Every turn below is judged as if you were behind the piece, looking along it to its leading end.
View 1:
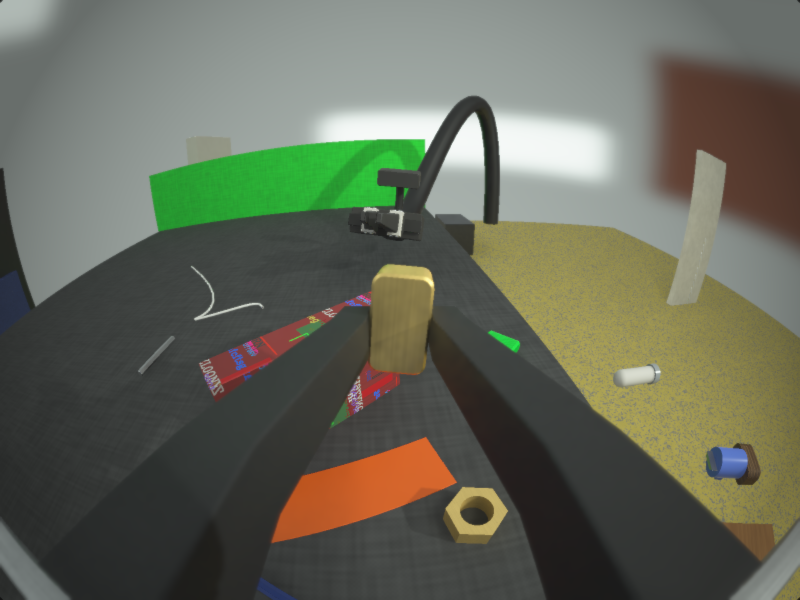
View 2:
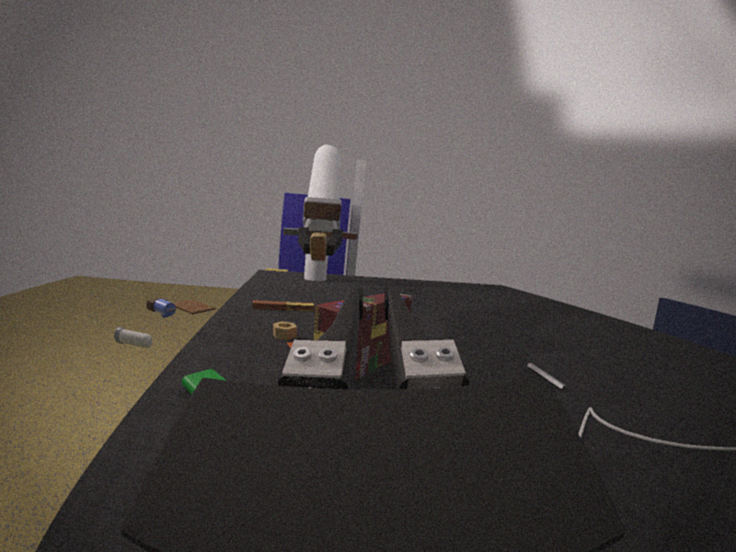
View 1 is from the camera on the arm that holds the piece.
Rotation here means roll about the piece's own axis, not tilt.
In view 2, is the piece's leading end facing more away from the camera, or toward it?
Toward
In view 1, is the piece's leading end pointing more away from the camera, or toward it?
Away
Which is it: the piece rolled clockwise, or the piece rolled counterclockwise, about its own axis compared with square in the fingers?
Clockwise
